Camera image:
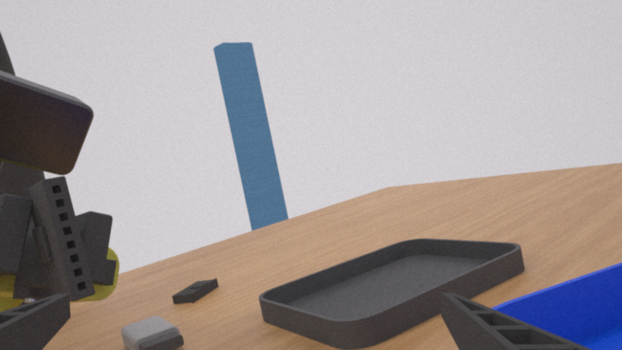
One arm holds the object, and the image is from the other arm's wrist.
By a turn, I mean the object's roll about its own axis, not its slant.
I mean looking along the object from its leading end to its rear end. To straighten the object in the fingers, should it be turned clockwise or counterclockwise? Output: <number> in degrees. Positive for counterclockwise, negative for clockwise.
-24
